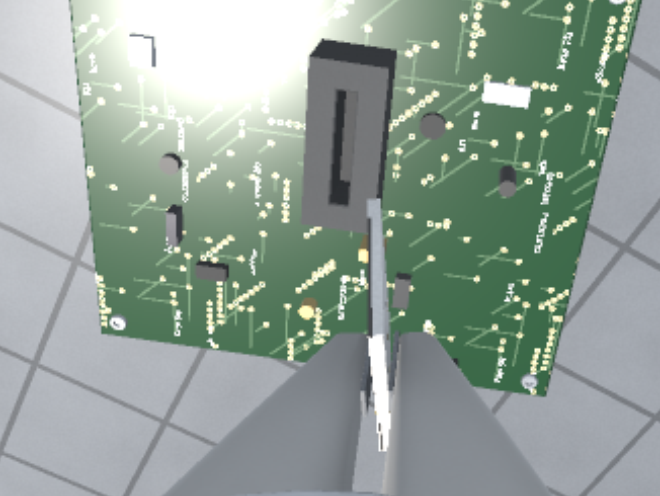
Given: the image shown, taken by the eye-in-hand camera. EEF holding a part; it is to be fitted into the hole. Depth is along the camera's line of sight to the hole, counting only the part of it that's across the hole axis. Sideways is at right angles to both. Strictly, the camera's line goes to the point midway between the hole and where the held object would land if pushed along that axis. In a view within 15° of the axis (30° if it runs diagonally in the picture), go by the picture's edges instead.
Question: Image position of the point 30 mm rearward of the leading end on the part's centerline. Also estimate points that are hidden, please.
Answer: [381, 387]

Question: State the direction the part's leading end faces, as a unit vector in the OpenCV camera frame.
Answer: [-0.09, -0.63, 0.77]

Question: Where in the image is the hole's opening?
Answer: [342, 150]

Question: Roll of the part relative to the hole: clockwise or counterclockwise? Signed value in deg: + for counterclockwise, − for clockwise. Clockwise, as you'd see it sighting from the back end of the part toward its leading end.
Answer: +8

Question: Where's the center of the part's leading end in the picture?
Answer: [378, 256]

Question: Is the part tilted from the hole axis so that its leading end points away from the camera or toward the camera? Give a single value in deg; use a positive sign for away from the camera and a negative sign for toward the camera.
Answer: -6

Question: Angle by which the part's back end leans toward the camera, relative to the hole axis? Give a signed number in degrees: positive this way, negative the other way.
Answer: -6

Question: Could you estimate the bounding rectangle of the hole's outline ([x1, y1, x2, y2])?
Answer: [329, 90, 356, 206]

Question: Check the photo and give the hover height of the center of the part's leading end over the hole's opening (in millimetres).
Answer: 41.2 mm

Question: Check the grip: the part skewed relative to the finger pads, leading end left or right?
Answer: left

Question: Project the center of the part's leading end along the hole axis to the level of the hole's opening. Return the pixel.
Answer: [405, 162]
